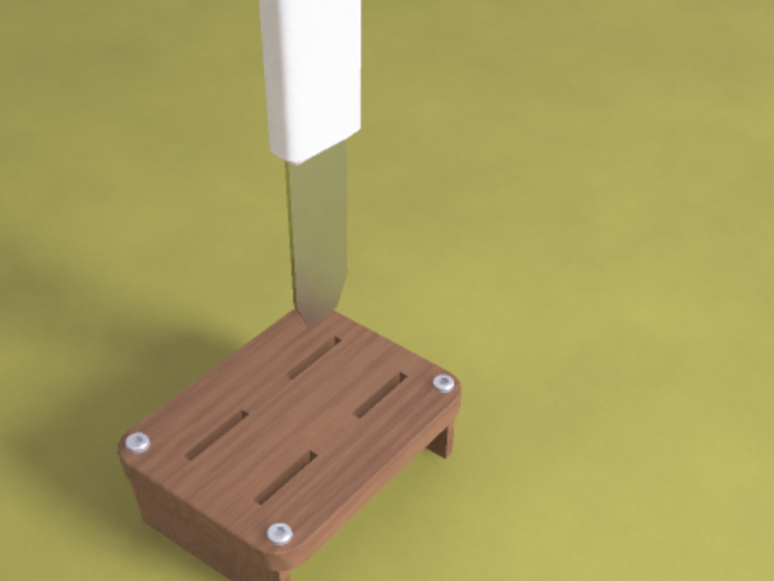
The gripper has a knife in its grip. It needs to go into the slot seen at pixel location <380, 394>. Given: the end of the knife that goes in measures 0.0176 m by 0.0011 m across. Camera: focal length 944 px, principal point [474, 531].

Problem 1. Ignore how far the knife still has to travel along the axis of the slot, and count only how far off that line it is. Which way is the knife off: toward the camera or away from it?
Away from the camera, 14.0 mm.

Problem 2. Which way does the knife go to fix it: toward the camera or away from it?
Toward the camera, 14.0 mm.

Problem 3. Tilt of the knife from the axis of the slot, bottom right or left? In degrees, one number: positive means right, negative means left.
-2

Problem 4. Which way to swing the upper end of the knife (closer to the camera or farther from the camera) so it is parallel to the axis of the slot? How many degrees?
0 degrees
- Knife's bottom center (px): [322, 316]
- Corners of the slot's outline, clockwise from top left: [350, 413], [399, 371], [408, 376], [359, 418]
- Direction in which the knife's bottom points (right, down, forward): [-0.10, 0.62, 0.78]
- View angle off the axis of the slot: 46 degrees
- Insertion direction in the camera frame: [-0.07, 0.62, 0.78]
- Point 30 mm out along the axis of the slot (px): [379, 295]
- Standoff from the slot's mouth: 12.9 mm
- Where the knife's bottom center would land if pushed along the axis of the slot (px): [324, 356]
